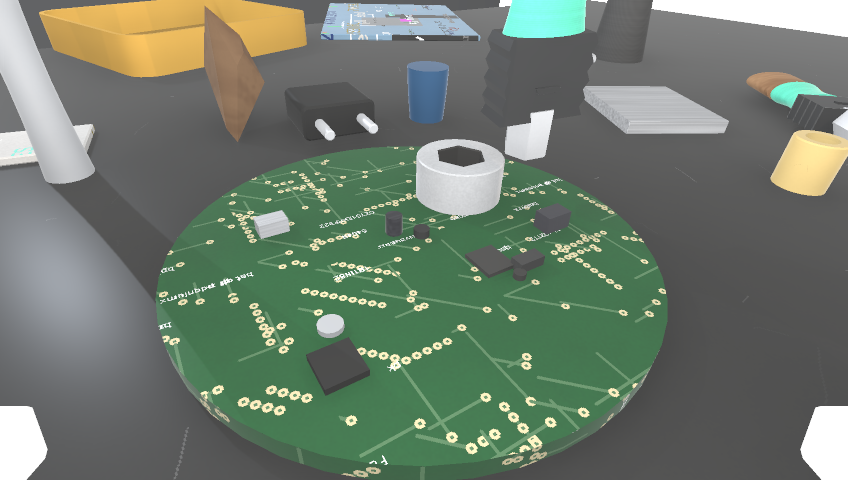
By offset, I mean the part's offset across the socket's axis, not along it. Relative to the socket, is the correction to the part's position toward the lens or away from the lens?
Toward the lens
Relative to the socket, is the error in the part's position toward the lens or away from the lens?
Away from the lens
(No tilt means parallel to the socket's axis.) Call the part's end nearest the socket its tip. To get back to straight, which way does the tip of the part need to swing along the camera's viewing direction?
Toward the camera
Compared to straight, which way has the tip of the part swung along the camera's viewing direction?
Away from the camera
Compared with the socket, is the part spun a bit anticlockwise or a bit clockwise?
clockwise
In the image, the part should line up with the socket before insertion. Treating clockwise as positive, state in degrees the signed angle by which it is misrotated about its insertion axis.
+11°
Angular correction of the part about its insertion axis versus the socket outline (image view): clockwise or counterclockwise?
counterclockwise
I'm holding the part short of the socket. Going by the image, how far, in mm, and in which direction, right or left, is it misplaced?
20 mm, right
